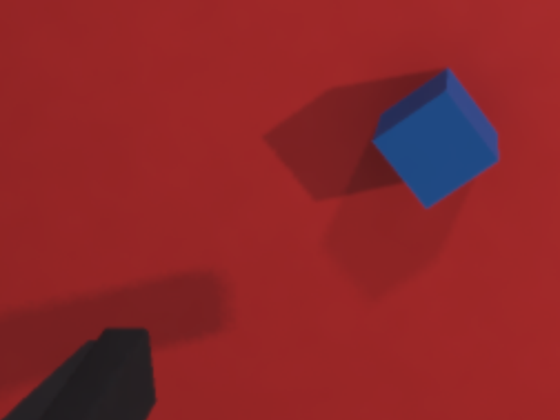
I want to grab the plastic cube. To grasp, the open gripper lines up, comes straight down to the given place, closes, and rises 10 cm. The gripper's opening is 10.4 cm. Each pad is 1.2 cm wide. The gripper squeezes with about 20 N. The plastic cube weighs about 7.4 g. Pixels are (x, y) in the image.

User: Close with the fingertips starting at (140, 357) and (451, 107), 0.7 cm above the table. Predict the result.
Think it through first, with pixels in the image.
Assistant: Way in: a finger hits the plastic cube at (473, 142).
Answer: A finger hits the plastic cube on the way in.
